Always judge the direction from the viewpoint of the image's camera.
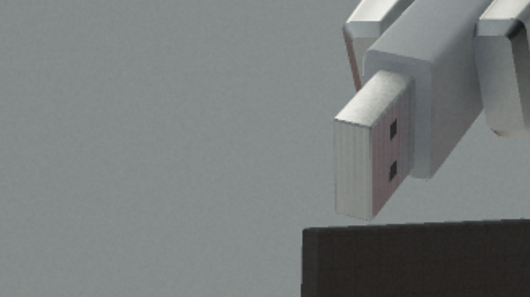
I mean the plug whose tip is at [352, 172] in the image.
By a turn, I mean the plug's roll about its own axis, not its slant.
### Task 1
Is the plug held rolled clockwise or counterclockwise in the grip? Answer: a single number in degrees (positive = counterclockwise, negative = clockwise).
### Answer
-12
